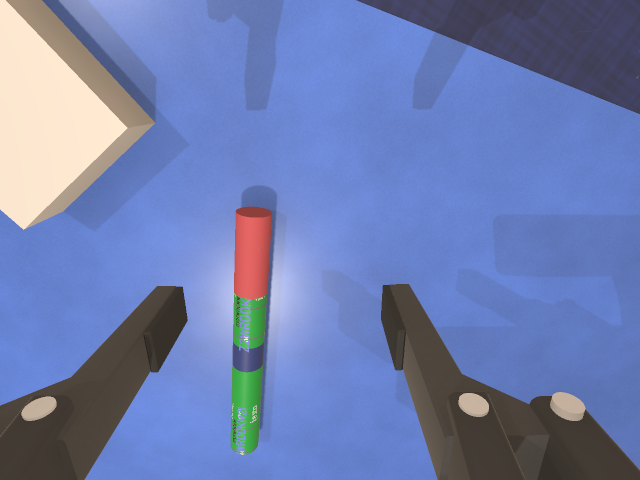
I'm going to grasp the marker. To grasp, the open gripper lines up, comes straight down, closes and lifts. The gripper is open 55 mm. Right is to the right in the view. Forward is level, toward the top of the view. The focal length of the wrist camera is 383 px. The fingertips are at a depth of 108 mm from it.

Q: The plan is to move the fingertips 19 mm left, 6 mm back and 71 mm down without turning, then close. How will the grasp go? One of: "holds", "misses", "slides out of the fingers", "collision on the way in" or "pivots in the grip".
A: holds

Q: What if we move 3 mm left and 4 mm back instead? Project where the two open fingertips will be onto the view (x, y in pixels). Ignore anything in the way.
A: [176, 314] and [369, 312]

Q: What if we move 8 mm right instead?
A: [214, 304] and [409, 302]

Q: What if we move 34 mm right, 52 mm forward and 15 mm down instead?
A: [304, 105] and [509, 103]
